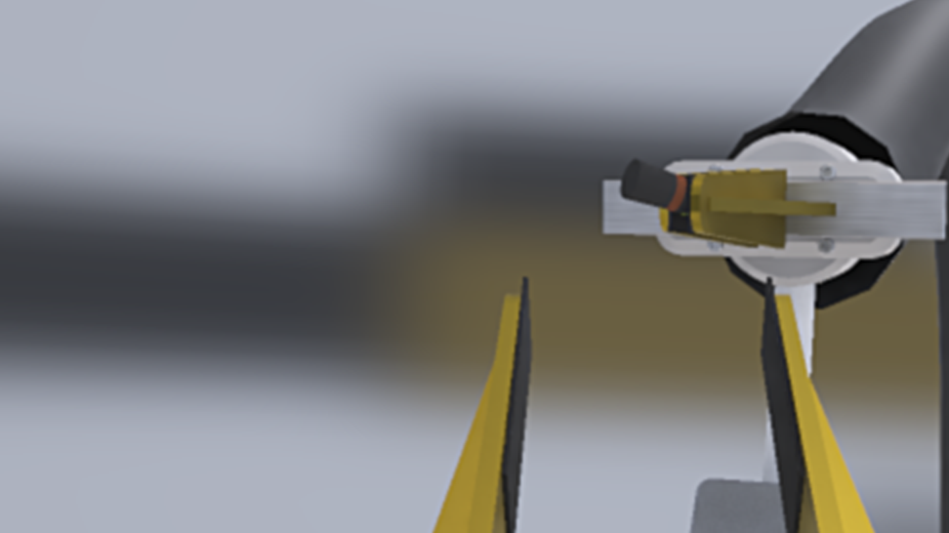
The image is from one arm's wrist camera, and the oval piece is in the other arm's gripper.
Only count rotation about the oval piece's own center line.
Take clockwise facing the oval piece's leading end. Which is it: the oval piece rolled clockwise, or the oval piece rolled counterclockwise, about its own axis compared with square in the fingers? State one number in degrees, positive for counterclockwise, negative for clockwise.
-17.5
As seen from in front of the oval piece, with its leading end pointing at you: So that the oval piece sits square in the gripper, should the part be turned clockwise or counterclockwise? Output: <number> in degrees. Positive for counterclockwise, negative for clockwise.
17.5
